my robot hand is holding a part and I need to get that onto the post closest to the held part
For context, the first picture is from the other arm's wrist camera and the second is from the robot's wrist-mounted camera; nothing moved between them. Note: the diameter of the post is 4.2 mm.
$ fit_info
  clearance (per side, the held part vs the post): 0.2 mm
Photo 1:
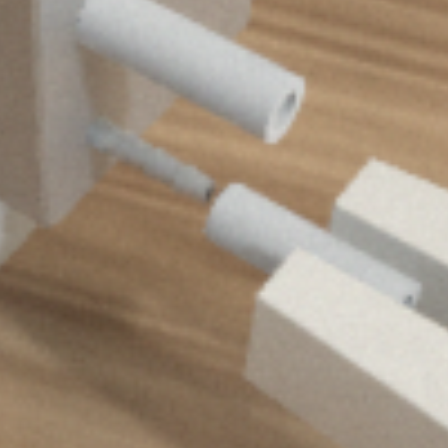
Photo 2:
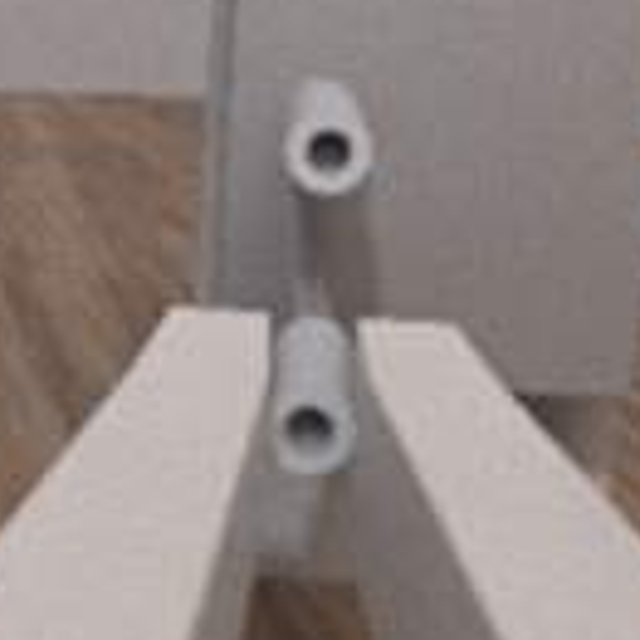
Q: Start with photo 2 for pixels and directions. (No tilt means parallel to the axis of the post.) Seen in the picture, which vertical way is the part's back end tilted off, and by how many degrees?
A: Up, 2°
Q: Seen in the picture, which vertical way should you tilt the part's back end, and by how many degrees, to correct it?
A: Down, 2°
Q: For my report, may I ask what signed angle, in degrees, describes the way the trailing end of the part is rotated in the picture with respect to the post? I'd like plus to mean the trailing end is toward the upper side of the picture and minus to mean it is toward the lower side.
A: +2°
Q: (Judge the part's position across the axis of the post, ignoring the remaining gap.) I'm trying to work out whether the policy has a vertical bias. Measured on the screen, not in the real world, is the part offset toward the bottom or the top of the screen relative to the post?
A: Bottom
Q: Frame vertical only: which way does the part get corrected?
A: Toward the top
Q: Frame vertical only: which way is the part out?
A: Toward the bottom
